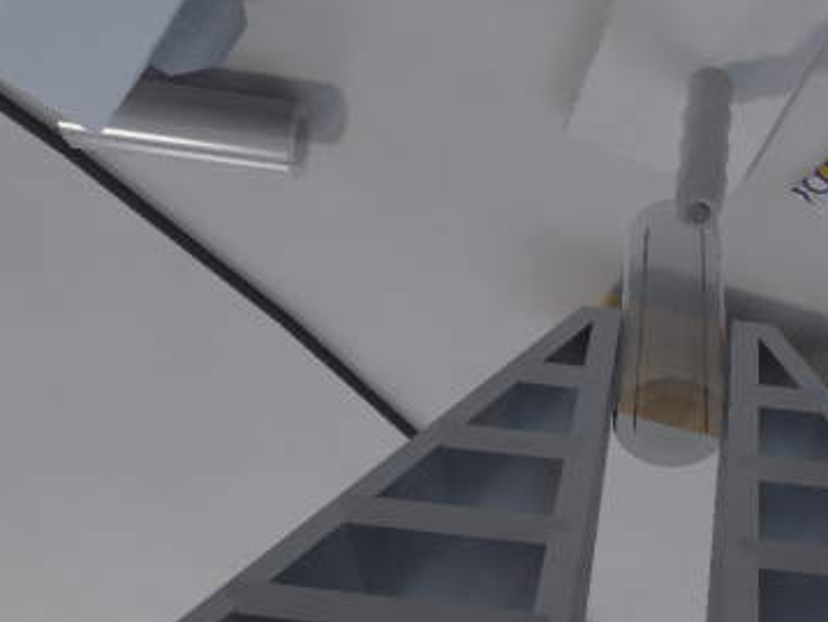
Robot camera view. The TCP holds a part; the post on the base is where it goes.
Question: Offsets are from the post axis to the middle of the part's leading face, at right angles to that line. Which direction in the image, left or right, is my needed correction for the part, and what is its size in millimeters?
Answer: Right, 2.7 mm
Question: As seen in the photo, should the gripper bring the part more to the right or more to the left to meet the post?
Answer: It should bring it more to the right.
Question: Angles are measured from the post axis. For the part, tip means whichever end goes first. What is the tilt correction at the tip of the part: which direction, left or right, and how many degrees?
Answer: Right, 3°
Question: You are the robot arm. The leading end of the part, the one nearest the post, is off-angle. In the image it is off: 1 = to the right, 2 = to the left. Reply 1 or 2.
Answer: 2
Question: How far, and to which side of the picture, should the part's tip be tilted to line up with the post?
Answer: 3° to the right
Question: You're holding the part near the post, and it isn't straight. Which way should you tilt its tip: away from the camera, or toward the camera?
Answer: toward
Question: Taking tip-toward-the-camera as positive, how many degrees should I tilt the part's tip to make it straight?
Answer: 10 degrees
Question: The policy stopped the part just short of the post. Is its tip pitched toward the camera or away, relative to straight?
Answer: Its tip is pitched away from the camera.
